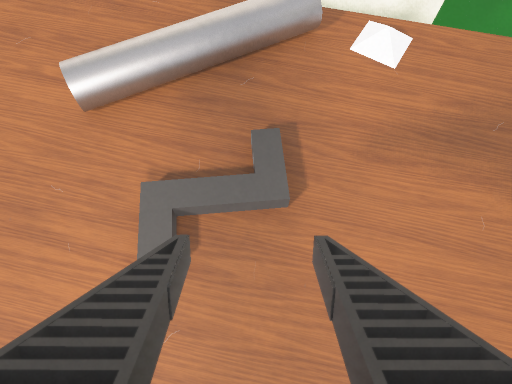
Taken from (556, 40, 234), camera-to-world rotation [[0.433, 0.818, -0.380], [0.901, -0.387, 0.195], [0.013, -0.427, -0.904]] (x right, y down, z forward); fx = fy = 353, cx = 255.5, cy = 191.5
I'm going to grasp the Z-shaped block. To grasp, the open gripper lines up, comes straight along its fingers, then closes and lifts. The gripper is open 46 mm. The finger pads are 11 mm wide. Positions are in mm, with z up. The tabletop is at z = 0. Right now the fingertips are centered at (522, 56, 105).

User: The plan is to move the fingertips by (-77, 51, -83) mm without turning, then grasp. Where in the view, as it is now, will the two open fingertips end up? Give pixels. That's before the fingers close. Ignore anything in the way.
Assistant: (236, 154) and (302, 154)

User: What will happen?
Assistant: The fingers miss it, and close on air.

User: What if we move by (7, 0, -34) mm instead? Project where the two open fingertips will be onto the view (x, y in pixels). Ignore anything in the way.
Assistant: (207, 283) and (309, 284)
